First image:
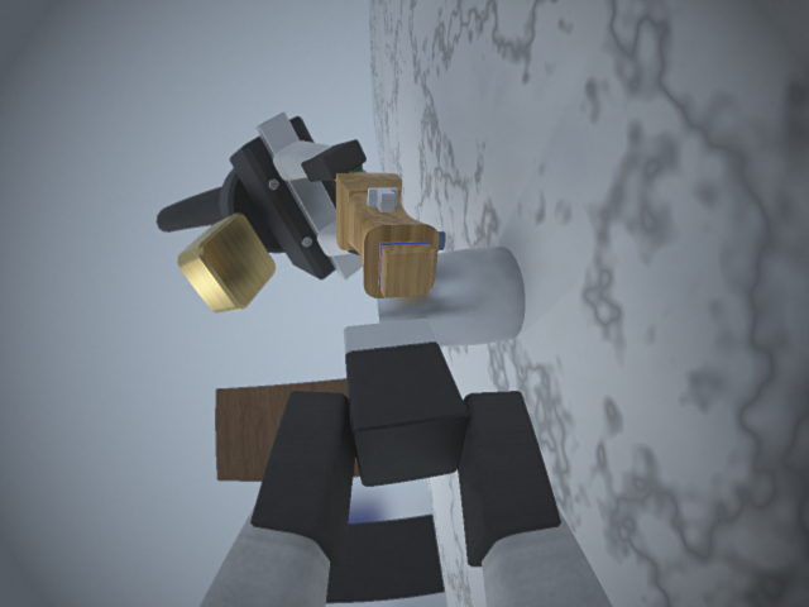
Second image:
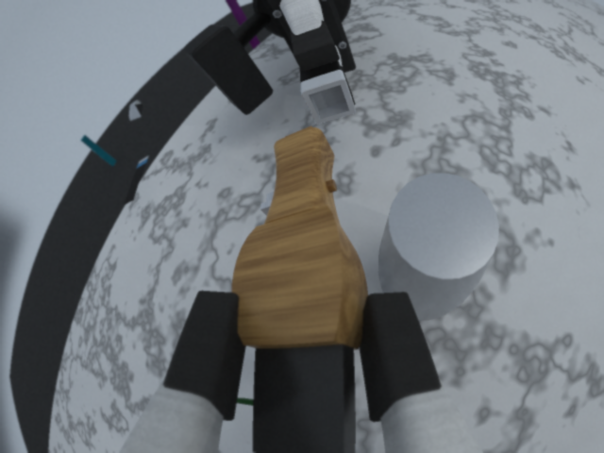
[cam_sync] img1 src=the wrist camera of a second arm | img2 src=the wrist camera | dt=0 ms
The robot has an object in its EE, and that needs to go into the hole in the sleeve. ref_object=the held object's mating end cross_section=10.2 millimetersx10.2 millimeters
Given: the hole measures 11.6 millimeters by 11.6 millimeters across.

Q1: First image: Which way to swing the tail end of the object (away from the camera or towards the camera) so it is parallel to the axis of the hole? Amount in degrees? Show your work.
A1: Tip at [409, 275]
50 mm back along its center line: [368, 211]
If it were straight, that would be at [380, 210]
The difference has a component of 3.2 px towards the camera
At about 2.83 px/mm, that's 3.2 / 2.83 = 1.1 mm
Its tail end leans asin(1.1 / 50) = 1° that way, so its tip points away from the camera
Answer: 1° away

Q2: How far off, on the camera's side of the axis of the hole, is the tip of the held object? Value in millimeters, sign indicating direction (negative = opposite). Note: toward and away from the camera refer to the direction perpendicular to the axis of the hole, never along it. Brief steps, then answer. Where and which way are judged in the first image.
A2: The first image: tip at [409, 275], hole at [387, 354]
The second image: tip at [304, 141], hole at [329, 102]
Let g be the gap along the axis, d the offset away from the first image's camera, and s the offset to the right in the first image
s ≈ 9.1 mm
In the first image it looks 14.7 mm out along the axis: 0.65 g - 0.76 d + 0.08 s = 14.7
In the second image it looks -11.3 mm across the axis (right is positive): 1.0 d - 0.1 s = -11.3
Solving: g = 9.3 mm, d = -10.4 mm
Answer: 10.4

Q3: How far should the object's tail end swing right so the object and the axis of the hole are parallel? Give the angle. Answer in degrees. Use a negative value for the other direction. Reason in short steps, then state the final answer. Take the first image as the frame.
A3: Tip at [409, 275]
50 mm back along its center line: [368, 211]
If it were straight, that would be at [380, 210]
The difference has a component of 11.6 px left
At about 2.99 px/mm, that's 11.6 / 2.99 = 3.9 mm
Its tail end leans asin(3.9 / 50) = 4° that way, so its tip points right
Answer: 4

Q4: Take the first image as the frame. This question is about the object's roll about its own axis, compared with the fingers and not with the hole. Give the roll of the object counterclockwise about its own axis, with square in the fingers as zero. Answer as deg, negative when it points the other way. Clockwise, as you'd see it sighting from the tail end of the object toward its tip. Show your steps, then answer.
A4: Across its tip, its midline runs from [386, 276] to [431, 273]
Square in the fingers, that would run from [388, 285] to [430, 264]
So it's rolled about 26° counterclockwise
Answer: 26
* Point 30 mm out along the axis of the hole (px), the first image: [371, 284]
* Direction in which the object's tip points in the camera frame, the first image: [0.27, 0.51, -0.82]
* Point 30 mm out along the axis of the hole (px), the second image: [340, 160]
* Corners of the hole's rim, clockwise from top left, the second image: [308, 95], [340, 84], [349, 110], [319, 119]
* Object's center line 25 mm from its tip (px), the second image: [304, 192]
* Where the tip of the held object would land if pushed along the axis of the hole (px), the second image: [303, 125]
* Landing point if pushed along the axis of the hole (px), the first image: [419, 297]
